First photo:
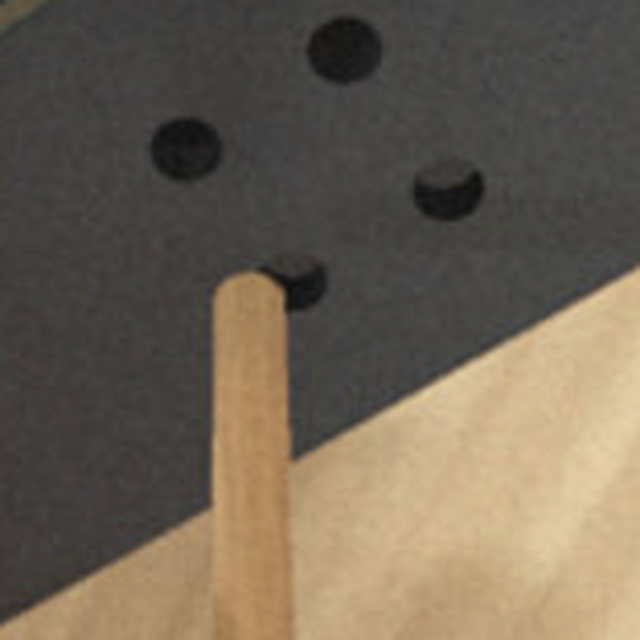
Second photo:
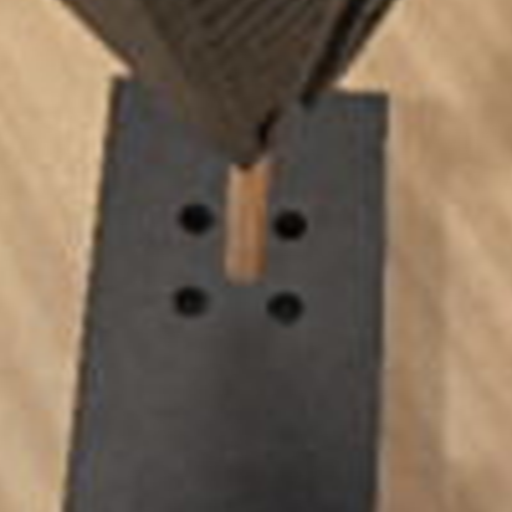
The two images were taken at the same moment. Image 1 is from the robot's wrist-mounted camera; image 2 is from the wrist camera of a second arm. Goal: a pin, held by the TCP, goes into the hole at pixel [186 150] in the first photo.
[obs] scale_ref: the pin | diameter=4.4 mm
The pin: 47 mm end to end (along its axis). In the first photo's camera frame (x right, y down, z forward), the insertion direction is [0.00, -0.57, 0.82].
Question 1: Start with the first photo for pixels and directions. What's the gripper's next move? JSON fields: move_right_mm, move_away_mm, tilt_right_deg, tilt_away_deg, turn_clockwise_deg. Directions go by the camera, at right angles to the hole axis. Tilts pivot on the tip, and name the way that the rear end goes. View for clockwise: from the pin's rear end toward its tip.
{"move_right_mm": -4.1, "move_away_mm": -5.3, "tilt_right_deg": 0, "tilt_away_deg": 0, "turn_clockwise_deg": 0}
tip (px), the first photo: (249, 300)
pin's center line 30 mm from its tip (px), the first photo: (253, 600)
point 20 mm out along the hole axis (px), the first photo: (181, 313)
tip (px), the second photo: (243, 267)
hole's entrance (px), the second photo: (189, 301)
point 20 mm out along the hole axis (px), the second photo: (189, 225)
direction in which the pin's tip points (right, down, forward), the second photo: [0.03, 0.37, 0.93]
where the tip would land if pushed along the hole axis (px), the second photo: (241, 303)
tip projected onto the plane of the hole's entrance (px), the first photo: (248, 220)
